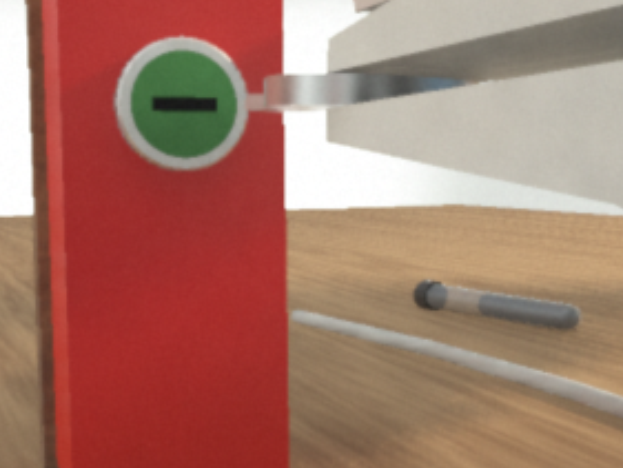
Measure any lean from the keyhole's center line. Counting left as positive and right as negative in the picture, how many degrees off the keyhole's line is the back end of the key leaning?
-2°
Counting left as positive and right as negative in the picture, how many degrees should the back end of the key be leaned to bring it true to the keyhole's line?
2°
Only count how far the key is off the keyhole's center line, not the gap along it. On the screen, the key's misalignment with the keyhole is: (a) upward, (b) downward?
(b) downward
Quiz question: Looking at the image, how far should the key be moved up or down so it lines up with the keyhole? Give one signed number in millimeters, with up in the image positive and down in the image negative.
+1 mm
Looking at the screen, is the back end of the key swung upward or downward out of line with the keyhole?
downward
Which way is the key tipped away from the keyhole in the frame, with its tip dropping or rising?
rising
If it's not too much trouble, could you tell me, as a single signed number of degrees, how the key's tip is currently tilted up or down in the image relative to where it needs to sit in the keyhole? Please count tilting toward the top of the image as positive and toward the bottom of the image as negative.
+2°
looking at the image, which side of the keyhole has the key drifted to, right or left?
right
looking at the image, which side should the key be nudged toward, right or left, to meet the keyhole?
left
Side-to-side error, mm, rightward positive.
8 mm
